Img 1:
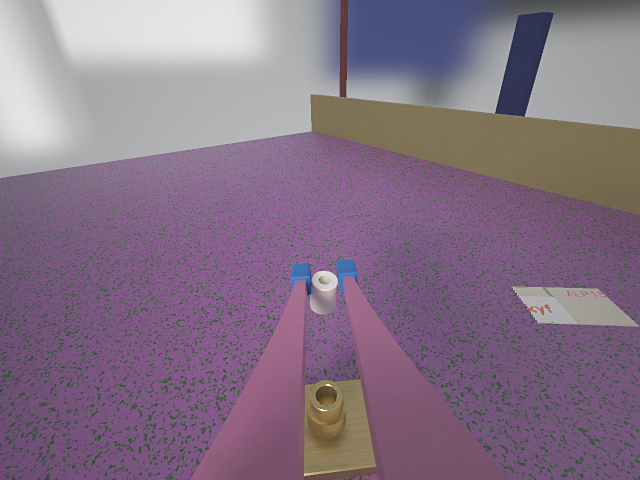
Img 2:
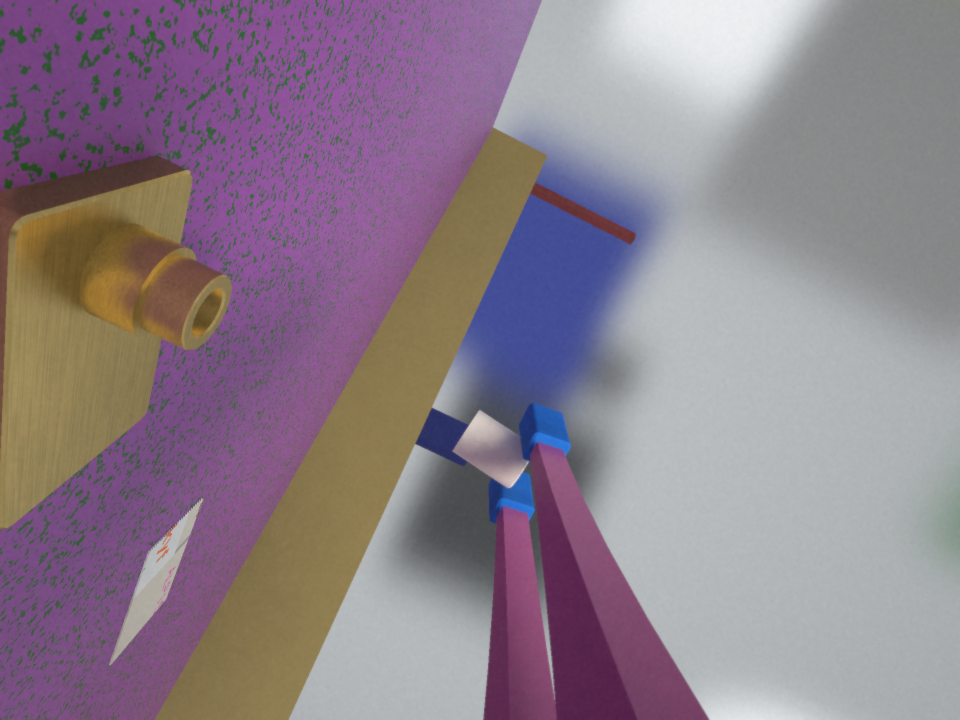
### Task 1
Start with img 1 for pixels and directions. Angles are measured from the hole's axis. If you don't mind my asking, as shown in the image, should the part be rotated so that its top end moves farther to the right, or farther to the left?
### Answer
Its top end should move 4° farther to the left.
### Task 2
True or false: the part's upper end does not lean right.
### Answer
false
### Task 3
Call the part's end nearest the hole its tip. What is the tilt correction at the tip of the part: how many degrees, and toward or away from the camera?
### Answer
10° toward the camera
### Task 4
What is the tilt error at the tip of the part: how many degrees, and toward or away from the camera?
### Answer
10° away from the camera
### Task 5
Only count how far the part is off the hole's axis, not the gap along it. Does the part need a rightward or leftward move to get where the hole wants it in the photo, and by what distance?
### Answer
Rightward, 1.1 mm
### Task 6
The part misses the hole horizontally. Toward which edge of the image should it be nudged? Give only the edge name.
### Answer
right
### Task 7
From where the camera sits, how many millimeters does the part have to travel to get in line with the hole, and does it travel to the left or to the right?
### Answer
1.1 mm, to the right
